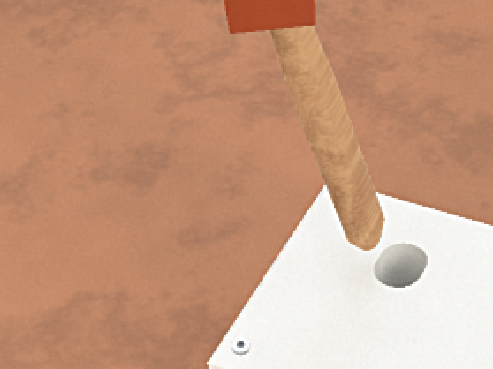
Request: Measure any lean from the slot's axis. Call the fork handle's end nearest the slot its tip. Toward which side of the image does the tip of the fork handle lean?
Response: Right
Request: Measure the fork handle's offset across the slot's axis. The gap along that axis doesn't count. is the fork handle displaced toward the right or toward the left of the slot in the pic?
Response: toward the left
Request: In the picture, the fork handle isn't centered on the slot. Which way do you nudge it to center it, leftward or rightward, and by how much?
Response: Rightward, 6.9 mm
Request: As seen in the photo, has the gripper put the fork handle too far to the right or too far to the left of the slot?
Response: It has put it too far to the left.
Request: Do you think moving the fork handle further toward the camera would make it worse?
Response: No
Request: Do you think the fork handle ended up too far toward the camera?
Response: No
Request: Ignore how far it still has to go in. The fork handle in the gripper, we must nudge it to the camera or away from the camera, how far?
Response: To the camera, 2.6 mm.
